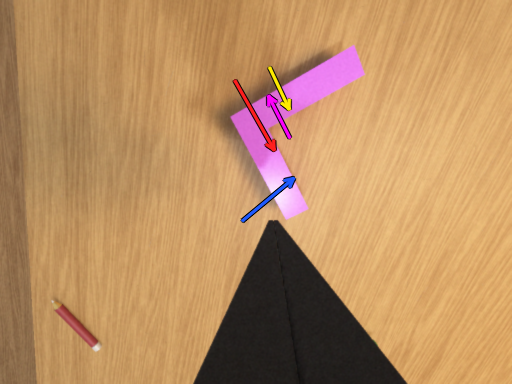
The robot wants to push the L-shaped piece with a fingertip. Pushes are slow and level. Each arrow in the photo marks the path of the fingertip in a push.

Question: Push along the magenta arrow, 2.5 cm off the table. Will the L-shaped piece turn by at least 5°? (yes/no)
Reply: no
